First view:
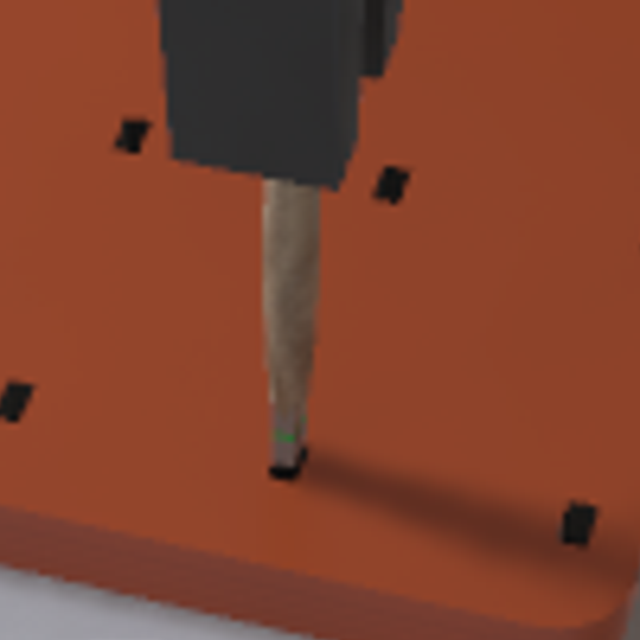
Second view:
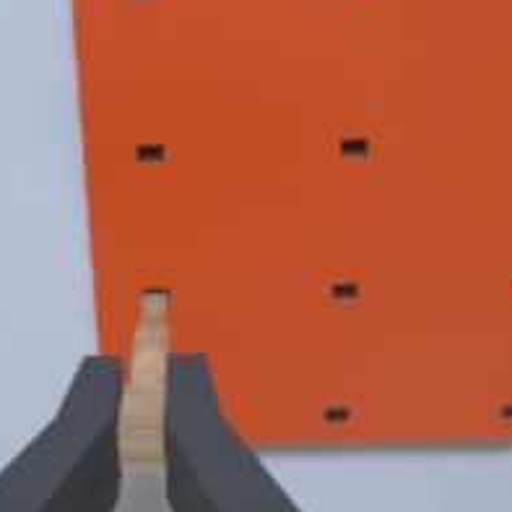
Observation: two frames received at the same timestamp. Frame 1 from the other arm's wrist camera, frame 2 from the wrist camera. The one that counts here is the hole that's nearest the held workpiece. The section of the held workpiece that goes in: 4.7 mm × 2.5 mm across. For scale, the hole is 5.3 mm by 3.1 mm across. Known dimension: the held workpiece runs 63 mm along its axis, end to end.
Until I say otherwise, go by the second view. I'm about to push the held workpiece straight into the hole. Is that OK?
Yes. It's lined up and straight, so push it straight in.
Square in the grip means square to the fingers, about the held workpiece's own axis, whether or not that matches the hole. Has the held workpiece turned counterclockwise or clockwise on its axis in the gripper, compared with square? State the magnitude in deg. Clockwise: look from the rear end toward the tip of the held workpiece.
Can't tell exactly from this view: somewhere between 13° clockwise and 17° counterclockwise. A closer look or another angle would help.
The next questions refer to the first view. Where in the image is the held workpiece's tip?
[289, 448]
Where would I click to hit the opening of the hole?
[288, 460]
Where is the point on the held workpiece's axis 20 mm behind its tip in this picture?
[291, 309]
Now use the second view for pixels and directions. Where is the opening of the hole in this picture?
[156, 295]
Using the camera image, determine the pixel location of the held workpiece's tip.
[155, 298]
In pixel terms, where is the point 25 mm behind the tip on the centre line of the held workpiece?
[151, 347]
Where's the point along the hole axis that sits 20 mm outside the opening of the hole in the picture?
[152, 332]
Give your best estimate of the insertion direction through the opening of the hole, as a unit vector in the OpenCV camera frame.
[0.01, -0.48, 0.88]
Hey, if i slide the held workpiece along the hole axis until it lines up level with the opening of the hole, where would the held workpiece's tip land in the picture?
[156, 295]
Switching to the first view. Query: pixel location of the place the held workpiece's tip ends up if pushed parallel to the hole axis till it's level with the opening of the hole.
[288, 460]
